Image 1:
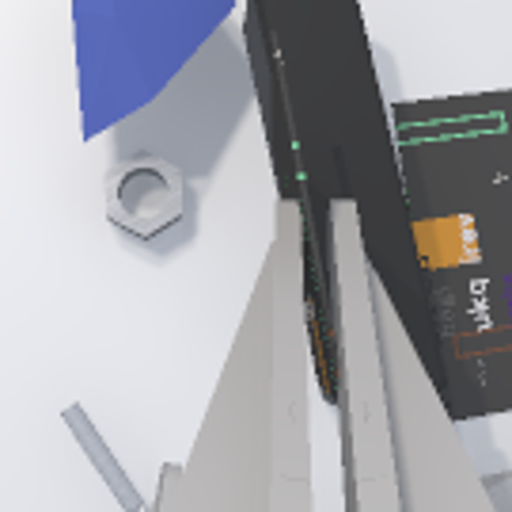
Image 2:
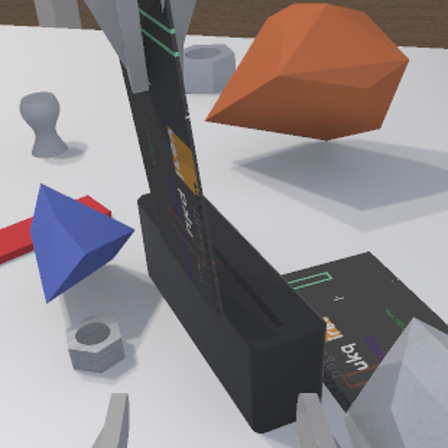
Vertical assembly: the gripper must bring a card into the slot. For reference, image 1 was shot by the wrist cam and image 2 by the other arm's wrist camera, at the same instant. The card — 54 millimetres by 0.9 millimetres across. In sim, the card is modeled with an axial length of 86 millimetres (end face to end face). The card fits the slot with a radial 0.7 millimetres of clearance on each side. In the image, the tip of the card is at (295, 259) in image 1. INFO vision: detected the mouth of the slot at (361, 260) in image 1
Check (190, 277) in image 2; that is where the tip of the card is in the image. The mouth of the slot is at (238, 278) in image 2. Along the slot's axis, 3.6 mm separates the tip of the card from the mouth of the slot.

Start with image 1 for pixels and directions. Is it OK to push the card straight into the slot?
No. Tilt the card's back end 5 degrees right, pivoting on its tip. Move the card 15 mm right. Then guide it straight in.
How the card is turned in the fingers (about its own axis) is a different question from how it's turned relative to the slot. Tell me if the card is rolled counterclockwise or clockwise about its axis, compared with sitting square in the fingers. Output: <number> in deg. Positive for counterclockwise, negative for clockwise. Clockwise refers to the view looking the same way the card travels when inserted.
+11
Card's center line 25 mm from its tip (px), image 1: (298, 250)
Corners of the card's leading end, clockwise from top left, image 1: (272, 146), (276, 146), (319, 373), (315, 373)
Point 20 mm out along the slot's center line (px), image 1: (378, 251)
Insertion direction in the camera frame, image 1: [-0.09, 0.21, 0.97]
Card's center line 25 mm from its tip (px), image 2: (175, 208)
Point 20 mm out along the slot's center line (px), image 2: (236, 223)
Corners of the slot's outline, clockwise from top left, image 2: (201, 239), (207, 237), (283, 325), (276, 327)
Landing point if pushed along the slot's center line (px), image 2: (191, 286)
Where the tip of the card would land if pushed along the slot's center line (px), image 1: (294, 260)
